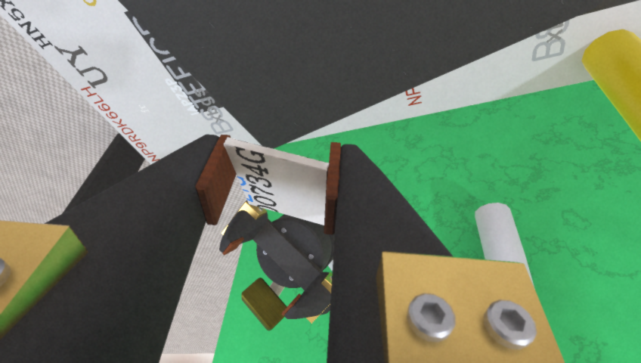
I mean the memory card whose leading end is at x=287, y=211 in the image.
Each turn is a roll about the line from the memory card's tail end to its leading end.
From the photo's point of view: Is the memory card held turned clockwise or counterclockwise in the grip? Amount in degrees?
clockwise, 11.9°
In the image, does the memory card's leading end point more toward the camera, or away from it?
away
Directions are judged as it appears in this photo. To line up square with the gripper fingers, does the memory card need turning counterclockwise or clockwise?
counterclockwise
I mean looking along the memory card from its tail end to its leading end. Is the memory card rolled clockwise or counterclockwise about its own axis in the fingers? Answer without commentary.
clockwise
